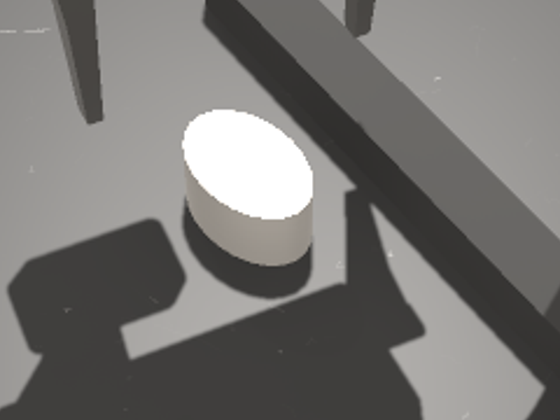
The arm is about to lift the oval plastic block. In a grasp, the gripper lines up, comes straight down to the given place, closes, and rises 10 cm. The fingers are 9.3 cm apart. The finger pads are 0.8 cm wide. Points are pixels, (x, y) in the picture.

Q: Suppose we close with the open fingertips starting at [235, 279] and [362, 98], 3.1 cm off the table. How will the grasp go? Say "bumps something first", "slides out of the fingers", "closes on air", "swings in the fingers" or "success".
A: closes on air
